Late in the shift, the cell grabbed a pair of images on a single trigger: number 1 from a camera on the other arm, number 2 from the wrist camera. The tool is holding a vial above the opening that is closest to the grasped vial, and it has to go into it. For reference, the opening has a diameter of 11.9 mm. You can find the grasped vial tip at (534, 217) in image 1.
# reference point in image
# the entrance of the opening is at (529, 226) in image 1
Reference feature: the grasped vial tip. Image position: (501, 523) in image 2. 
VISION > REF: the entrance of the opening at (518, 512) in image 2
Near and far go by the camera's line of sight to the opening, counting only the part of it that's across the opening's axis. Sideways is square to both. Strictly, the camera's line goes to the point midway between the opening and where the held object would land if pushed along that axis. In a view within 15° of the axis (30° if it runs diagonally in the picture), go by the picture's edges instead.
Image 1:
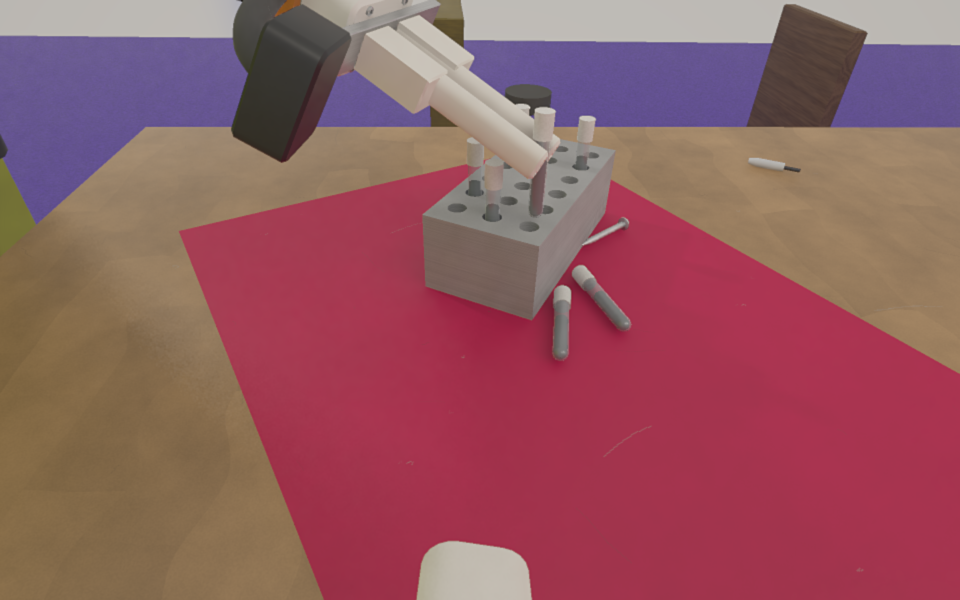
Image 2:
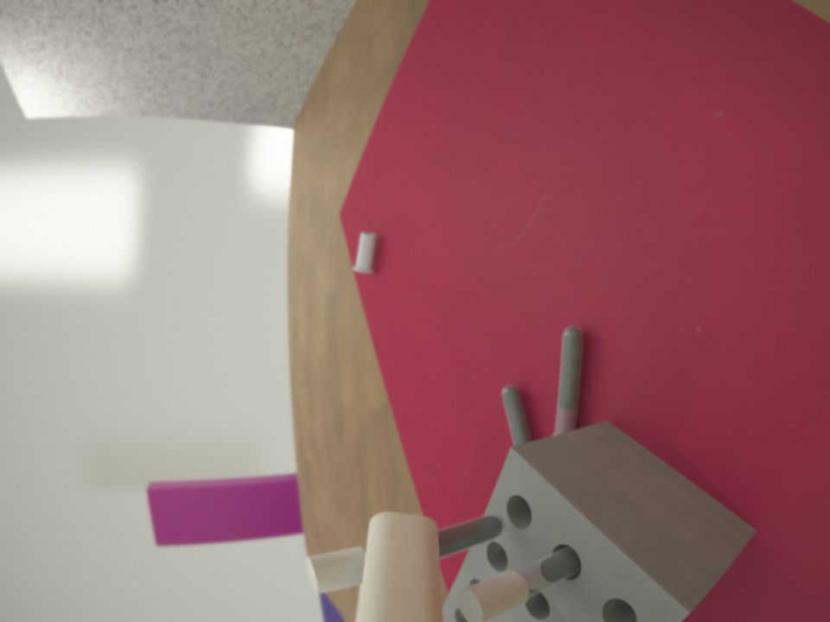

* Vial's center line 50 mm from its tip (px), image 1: (543, 131)
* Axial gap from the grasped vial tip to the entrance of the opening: 4.3 mm
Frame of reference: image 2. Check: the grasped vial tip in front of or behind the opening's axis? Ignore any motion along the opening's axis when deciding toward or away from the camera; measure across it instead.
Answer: Behind
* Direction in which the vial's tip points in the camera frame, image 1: [-0.03, 0.81, 0.59]
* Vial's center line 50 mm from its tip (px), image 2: (351, 567)
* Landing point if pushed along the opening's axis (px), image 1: (534, 223)
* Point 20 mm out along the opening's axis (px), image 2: (467, 529)
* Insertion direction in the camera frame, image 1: [-0.02, 0.80, 0.60]
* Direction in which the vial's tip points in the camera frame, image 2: [0.88, -0.01, 0.47]
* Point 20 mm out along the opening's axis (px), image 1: (531, 194)
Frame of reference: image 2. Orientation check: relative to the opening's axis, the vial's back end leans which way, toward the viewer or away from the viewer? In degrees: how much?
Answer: Away, 1.0 deg
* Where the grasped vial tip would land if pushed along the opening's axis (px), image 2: (512, 519)
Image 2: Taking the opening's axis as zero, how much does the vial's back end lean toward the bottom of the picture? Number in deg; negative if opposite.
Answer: 0.6
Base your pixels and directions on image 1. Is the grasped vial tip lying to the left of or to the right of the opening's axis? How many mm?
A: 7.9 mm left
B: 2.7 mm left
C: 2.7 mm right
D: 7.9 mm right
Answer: C
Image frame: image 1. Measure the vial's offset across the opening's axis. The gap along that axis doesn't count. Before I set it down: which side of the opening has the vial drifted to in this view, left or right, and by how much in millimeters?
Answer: Right, 2.7 millimeters
